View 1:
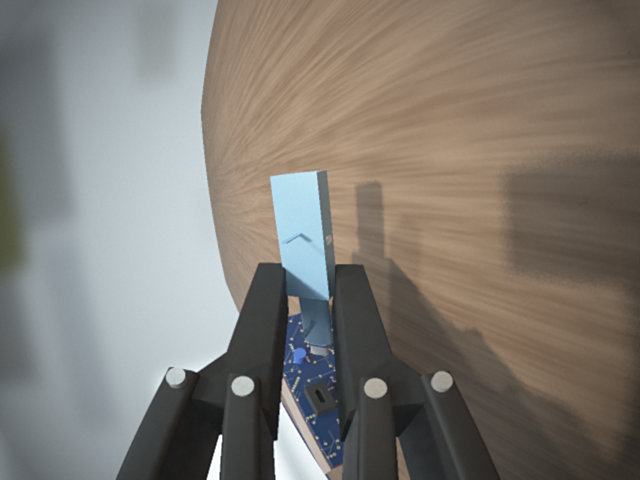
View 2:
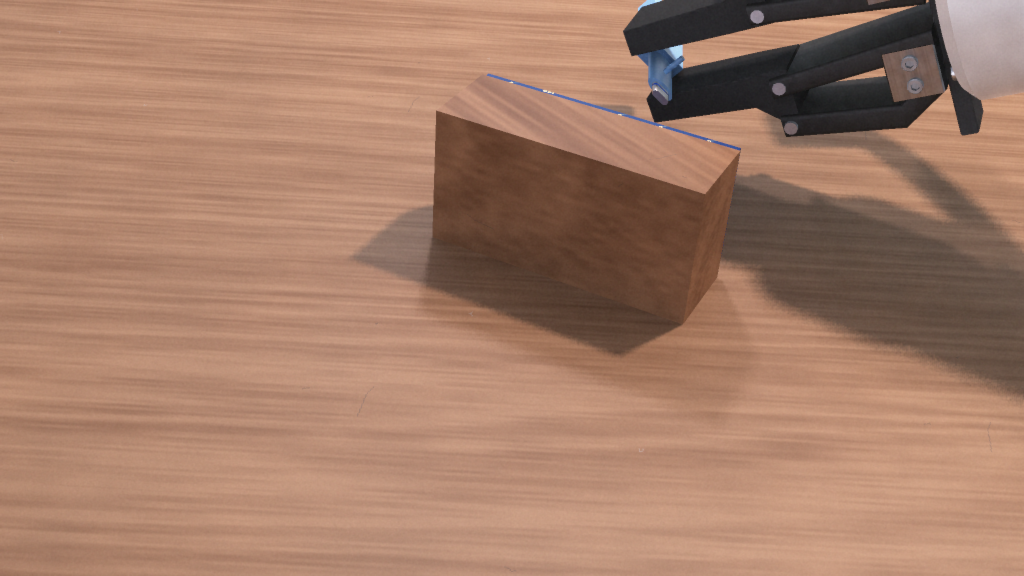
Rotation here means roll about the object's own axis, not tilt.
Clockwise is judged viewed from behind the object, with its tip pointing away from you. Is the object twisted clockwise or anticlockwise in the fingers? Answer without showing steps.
clockwise

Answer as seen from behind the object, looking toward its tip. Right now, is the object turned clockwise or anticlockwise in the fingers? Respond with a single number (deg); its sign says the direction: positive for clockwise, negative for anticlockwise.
23

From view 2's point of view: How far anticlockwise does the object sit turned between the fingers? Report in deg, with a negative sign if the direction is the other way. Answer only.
23
